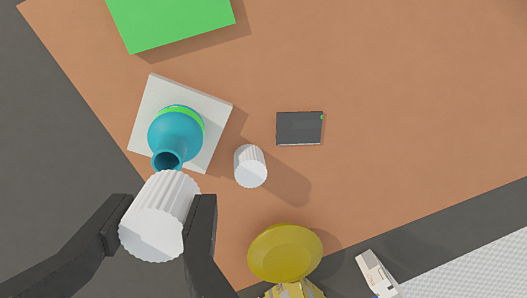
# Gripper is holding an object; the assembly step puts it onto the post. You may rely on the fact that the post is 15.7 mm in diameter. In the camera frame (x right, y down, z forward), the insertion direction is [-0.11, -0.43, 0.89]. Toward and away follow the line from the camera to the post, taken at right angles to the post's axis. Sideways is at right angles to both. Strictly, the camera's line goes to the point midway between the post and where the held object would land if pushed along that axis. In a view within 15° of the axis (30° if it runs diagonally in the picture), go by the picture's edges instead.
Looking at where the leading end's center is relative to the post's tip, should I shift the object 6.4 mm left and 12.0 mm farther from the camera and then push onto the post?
Not yet. Tilt the object's back end 6° right, pivoting on its leading end. Then make that move, and push it straight on.
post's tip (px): [166, 163]
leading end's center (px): [172, 194]
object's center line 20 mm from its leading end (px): [156, 227]
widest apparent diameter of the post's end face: 32 px
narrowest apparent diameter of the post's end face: 27 px
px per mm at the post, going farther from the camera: 1.7
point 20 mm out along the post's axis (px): [159, 183]
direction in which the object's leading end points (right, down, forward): [0.00, -0.41, 0.91]
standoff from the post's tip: 42.4 mm
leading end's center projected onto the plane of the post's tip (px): [185, 146]
